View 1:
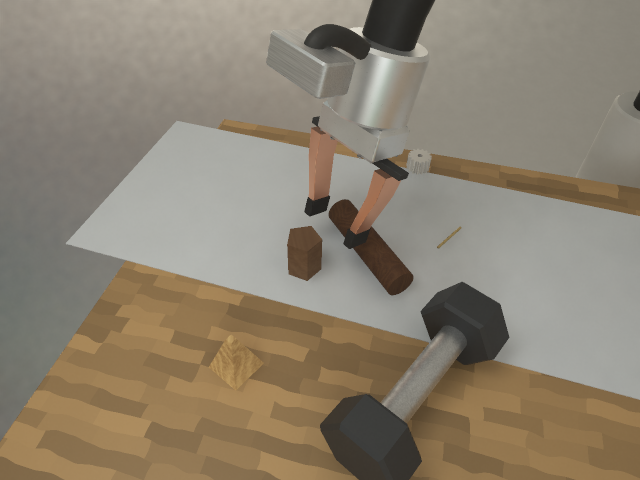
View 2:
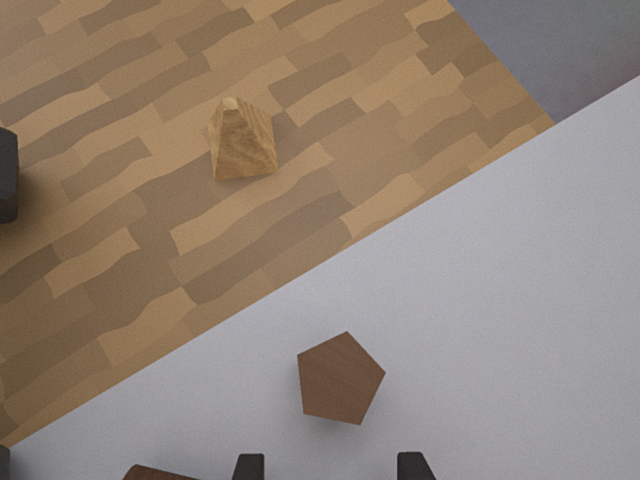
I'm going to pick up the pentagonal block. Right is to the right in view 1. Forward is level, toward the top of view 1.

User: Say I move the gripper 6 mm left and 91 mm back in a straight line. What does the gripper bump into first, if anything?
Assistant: The pentagonal block
